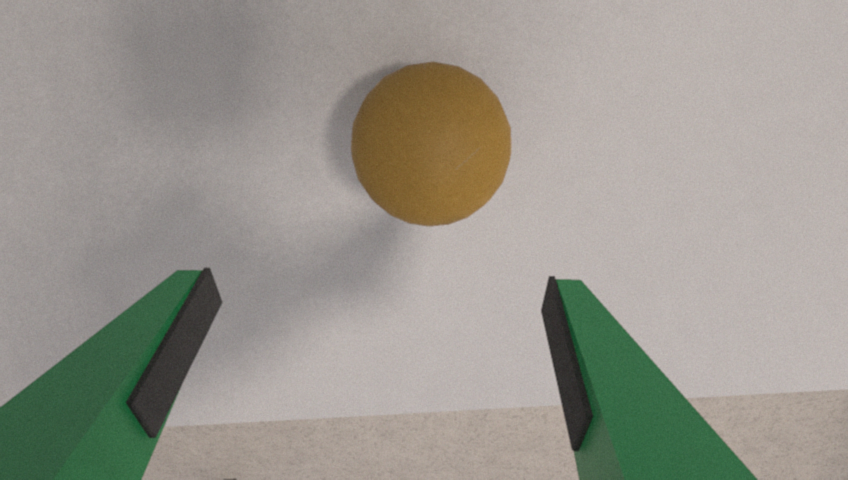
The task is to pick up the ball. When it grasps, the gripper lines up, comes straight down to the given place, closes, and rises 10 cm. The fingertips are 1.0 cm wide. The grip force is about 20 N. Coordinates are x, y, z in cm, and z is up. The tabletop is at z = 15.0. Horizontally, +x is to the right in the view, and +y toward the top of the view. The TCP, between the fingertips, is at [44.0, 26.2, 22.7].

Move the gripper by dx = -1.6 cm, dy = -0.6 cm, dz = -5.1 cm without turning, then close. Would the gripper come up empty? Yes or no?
Yes

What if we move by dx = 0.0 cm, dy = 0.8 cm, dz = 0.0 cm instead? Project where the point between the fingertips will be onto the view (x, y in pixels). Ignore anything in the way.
[377, 257]

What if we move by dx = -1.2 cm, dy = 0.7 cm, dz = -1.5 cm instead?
[326, 213]

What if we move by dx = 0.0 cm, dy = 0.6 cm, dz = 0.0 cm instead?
[378, 263]

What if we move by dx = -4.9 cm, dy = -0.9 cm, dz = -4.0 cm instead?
[220, 206]

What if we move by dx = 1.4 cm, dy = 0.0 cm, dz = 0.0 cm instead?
[451, 290]

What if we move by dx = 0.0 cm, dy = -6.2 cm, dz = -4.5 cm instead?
[402, 326]

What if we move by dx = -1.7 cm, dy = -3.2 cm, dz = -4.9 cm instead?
[347, 251]

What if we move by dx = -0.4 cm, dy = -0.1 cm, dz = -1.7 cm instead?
[369, 238]
